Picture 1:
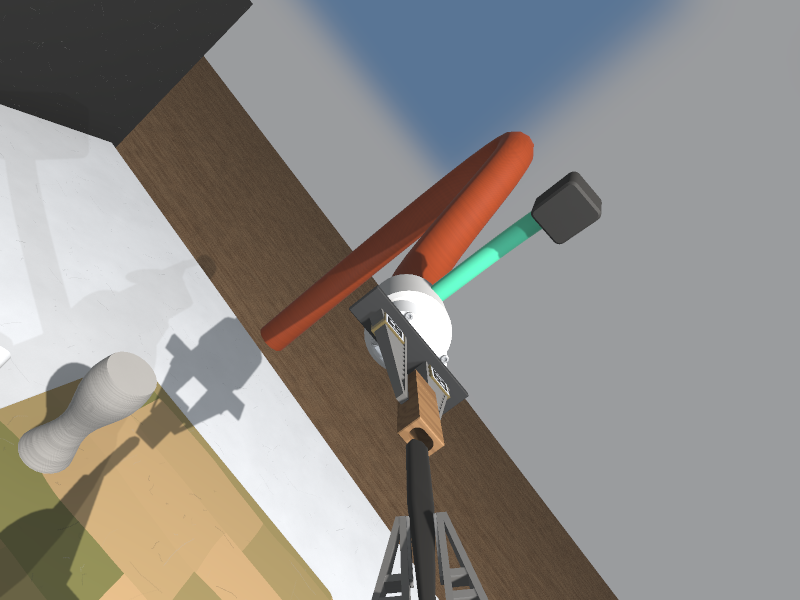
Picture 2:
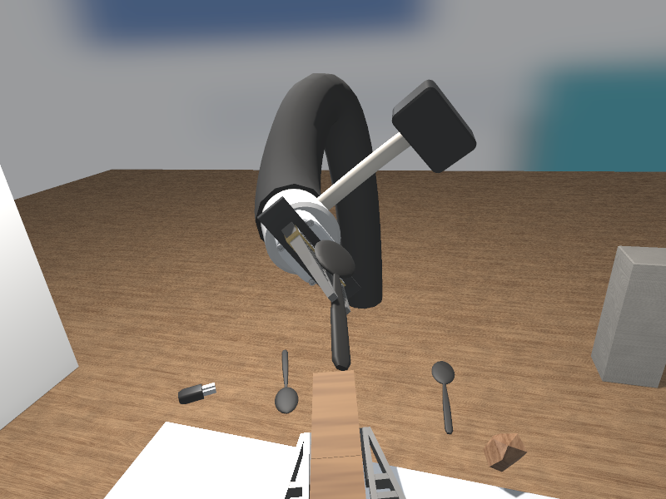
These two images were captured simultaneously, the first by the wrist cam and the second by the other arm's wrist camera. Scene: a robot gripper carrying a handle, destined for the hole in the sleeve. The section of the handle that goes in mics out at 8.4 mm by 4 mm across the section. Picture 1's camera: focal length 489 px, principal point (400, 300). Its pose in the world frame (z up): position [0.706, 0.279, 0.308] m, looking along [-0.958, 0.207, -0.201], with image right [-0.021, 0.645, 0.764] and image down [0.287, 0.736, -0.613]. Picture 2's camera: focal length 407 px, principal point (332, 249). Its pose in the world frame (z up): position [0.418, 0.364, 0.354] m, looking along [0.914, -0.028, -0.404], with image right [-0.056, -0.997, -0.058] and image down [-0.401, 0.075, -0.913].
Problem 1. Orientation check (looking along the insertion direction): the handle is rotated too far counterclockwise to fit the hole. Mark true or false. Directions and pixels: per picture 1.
True

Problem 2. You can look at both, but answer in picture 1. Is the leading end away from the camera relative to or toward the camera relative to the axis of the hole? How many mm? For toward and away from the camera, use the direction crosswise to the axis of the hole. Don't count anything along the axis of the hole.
3 mm toward

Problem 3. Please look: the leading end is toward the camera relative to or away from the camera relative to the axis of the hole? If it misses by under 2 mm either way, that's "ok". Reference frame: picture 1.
Toward

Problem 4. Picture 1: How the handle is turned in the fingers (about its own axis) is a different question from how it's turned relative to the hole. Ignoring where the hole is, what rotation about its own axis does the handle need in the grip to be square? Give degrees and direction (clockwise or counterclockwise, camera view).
26° counterclockwise

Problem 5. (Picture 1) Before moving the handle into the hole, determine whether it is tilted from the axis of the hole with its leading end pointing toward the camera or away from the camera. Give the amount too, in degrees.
0 deg

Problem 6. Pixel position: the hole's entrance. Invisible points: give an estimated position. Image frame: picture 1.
(420, 439)

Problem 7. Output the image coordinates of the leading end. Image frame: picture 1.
(416, 442)

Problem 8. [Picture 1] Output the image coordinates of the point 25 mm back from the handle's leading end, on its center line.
(419, 482)

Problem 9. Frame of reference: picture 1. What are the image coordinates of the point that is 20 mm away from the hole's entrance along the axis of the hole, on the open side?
(423, 469)

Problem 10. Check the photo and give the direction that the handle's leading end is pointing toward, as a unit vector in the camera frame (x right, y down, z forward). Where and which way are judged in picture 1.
[0.00, -0.22, 0.97]

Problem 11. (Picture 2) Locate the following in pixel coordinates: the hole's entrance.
(334, 381)

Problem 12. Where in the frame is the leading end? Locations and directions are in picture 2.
(341, 368)

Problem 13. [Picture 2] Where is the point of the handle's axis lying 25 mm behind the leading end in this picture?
(339, 329)

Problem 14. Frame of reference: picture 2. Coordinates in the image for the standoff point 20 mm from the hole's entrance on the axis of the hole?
(333, 346)

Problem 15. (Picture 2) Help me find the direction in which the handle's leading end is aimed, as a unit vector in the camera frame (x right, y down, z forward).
[0.02, 0.46, -0.89]

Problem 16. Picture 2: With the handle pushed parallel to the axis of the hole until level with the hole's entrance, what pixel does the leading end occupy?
(342, 381)

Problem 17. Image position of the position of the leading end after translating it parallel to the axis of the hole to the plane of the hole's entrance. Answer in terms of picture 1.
(415, 433)
